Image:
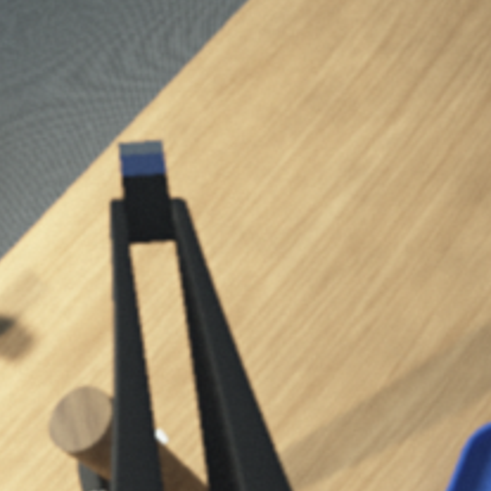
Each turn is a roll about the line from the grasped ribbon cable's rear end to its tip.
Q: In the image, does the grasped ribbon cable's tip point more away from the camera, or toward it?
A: Away
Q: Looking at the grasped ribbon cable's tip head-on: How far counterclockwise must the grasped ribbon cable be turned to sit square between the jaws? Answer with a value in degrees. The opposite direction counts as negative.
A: +5
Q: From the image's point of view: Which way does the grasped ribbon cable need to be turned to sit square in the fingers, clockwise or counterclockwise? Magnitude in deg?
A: Clockwise, 5°
